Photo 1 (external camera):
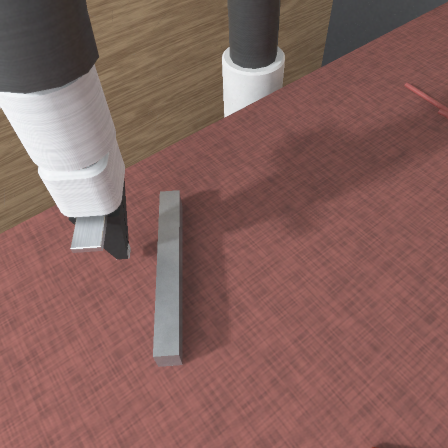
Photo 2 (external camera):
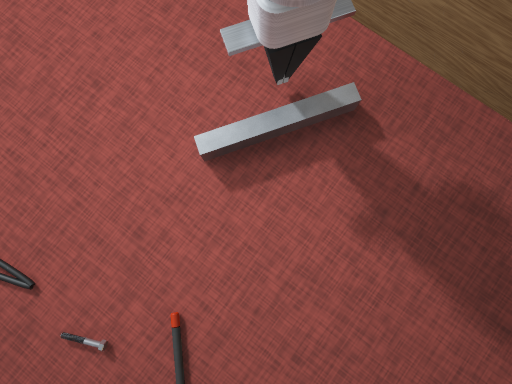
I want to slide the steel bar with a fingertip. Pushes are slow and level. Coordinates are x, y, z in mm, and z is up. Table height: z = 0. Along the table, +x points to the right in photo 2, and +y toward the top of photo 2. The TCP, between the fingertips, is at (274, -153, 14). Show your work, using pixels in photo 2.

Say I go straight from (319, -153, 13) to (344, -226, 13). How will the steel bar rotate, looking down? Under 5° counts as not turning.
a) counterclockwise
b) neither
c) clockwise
Center of mass: (277, 122)
Path: (323, 78) to (350, 145)
Looking along the push, its line passes 62 mm left of the center of mass.
Pushing on the left turns it clockwise.
Answer: c
